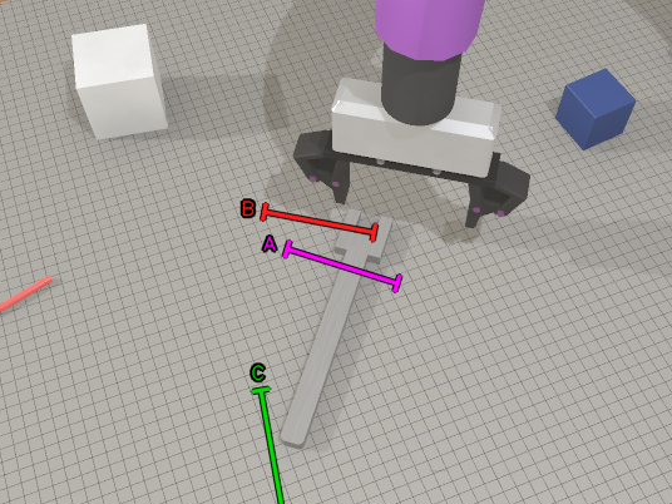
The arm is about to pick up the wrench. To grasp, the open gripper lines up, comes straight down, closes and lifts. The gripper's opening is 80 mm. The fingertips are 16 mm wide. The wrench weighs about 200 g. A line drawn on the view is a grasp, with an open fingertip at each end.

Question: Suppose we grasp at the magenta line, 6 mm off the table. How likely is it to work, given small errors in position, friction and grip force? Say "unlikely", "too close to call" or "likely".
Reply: likely
